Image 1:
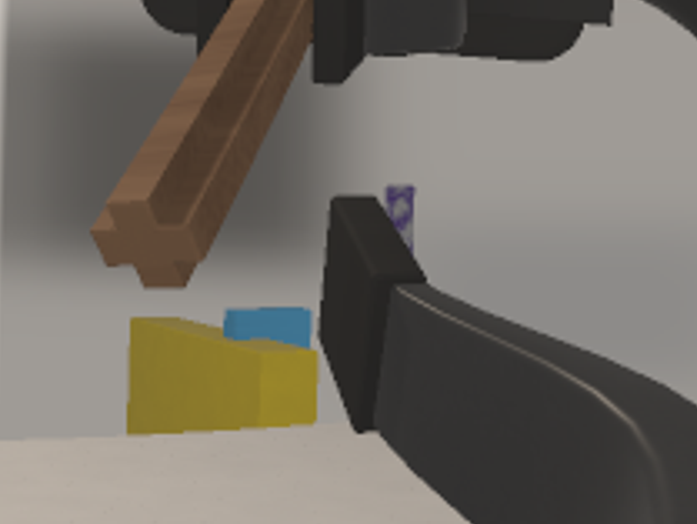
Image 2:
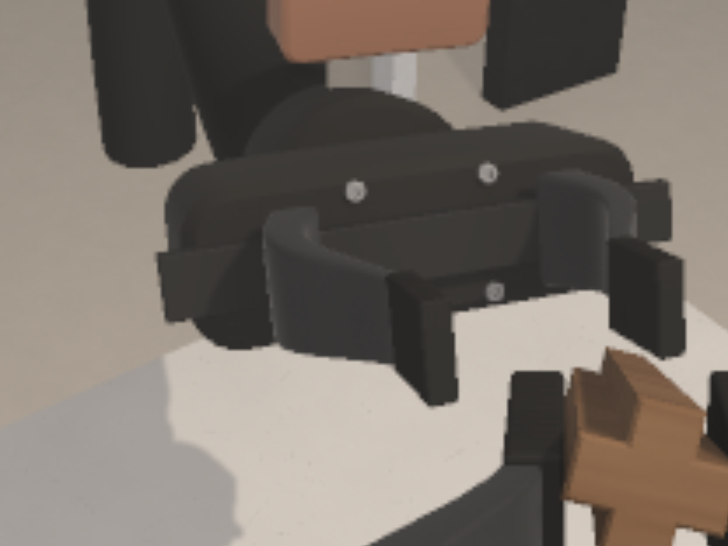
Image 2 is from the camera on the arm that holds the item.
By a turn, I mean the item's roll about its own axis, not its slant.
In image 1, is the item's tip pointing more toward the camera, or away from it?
Toward
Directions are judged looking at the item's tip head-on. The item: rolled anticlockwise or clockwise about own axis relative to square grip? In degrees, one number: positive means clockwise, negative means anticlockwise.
-14
